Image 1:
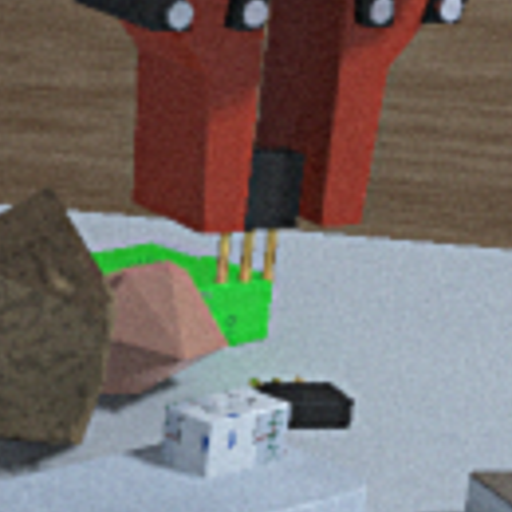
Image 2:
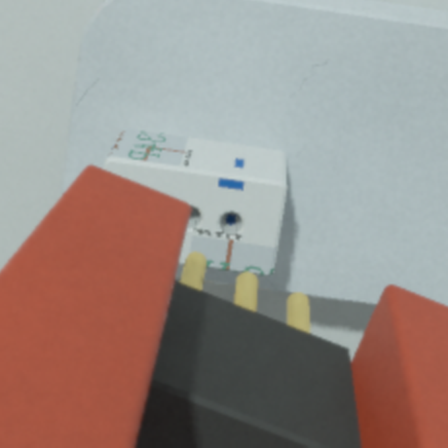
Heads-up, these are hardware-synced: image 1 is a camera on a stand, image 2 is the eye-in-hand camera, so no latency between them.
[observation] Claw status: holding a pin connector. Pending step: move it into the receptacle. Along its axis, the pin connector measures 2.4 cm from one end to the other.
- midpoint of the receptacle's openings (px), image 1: (228, 404)
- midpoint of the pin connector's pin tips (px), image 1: (244, 280)
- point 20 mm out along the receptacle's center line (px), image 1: (239, 300)
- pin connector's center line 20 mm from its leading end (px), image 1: (255, 171)
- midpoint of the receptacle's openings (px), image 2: (189, 218)
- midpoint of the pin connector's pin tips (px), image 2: (247, 282)
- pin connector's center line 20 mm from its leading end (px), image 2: (235, 424)
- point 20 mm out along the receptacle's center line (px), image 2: (169, 304)
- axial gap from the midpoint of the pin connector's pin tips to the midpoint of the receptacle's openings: 26.4 mm
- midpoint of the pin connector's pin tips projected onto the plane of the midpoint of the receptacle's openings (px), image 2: (255, 173)
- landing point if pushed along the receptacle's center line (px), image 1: (229, 420)
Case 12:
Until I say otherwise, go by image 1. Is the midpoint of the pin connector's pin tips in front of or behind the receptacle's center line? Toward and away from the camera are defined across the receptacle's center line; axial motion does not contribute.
in front
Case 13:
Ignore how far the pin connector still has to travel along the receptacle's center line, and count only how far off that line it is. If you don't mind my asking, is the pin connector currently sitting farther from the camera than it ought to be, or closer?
closer
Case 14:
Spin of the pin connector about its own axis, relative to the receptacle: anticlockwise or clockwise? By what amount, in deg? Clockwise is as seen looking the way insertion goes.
clockwise, 14.0°
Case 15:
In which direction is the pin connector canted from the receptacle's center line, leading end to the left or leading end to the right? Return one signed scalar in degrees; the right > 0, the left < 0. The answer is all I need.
-0.1
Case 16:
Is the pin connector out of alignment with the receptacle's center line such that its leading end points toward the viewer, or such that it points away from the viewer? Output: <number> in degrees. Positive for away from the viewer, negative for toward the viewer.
0.0
